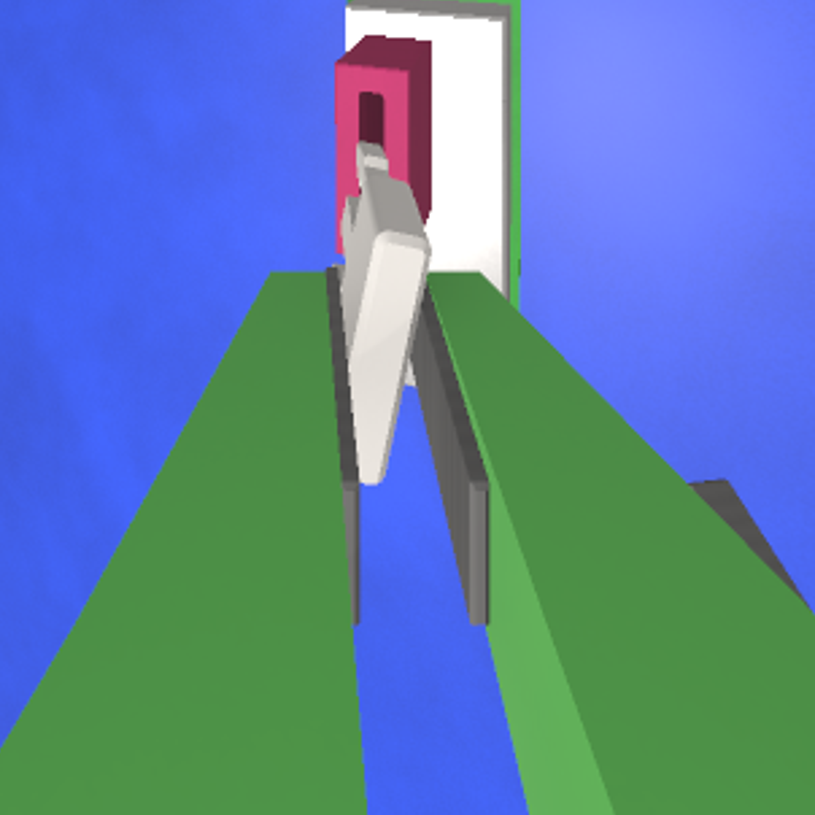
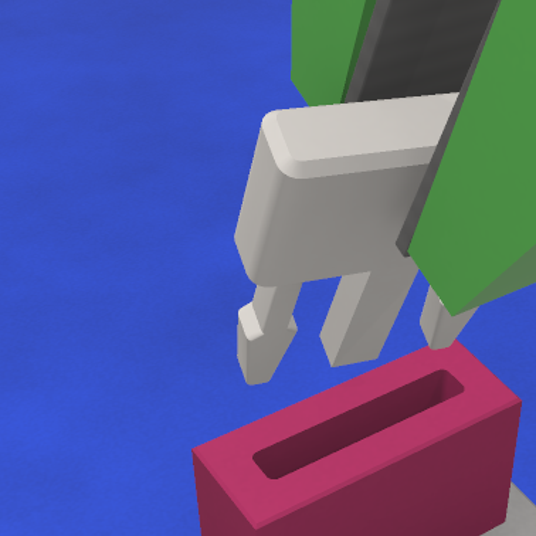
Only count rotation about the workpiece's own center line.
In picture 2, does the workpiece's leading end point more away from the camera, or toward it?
Away

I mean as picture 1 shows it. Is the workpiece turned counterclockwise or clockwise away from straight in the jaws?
Clockwise

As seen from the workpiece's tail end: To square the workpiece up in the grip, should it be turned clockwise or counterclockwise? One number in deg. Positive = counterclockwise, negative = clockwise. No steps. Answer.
12

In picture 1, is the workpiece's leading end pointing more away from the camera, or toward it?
Away
